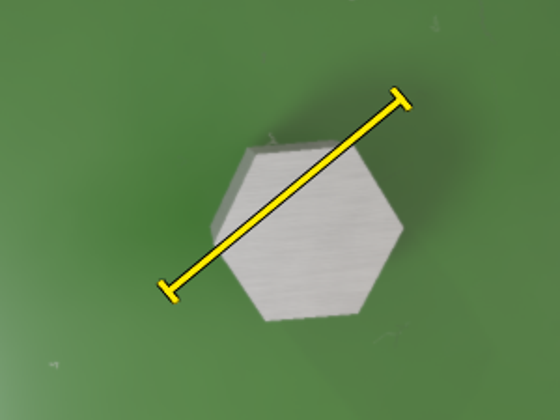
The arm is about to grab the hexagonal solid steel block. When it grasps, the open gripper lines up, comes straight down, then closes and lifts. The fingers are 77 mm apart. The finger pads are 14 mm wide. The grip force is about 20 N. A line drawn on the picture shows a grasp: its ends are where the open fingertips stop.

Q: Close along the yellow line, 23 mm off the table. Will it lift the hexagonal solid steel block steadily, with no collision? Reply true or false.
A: true
